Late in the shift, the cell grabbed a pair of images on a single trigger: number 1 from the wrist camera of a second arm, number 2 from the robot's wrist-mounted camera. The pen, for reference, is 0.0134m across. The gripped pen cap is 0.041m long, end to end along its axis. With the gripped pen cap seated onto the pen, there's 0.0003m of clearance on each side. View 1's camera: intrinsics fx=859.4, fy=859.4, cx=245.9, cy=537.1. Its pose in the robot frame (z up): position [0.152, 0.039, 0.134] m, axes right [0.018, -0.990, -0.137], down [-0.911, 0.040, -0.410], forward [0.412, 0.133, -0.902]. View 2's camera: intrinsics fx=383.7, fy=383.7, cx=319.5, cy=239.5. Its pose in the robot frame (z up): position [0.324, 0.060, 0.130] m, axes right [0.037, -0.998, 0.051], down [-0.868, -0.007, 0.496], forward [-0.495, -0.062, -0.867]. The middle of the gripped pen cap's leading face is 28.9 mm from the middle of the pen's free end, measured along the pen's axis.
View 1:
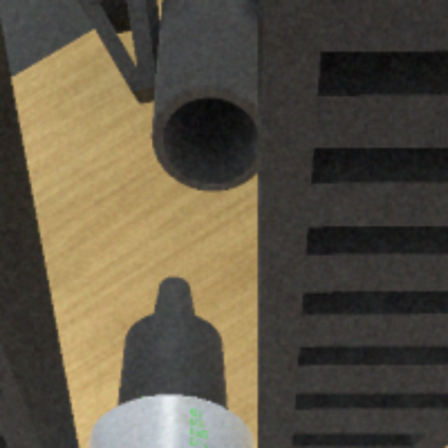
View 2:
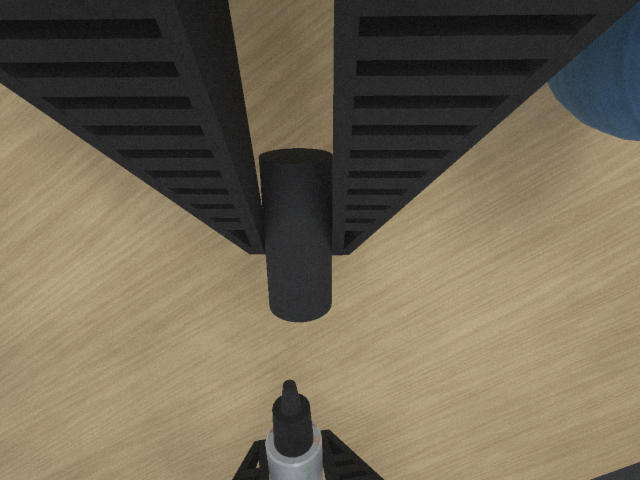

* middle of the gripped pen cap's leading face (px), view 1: (211, 142)
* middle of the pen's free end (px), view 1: (174, 288)
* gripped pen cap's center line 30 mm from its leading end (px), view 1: (213, 25)
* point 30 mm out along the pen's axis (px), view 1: (177, 137)
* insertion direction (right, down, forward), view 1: [0.03, 0.87, -0.49]
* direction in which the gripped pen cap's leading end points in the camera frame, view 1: [0.01, 0.87, -0.50]
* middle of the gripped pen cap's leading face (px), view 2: (300, 304)
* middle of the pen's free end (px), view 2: (289, 384)
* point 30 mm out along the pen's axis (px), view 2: (282, 303)
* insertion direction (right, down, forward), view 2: [0.03, 0.90, 0.43]
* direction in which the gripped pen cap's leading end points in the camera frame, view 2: [0.01, 0.91, 0.41]
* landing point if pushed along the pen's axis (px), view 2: (305, 381)
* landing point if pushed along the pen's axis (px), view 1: (213, 287)

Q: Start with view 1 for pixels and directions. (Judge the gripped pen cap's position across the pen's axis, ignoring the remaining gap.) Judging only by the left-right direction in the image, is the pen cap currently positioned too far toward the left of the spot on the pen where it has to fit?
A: No

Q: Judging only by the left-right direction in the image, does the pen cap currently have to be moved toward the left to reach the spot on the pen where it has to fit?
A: Yes

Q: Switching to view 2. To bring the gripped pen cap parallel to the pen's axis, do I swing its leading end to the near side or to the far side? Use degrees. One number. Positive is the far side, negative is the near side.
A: 1
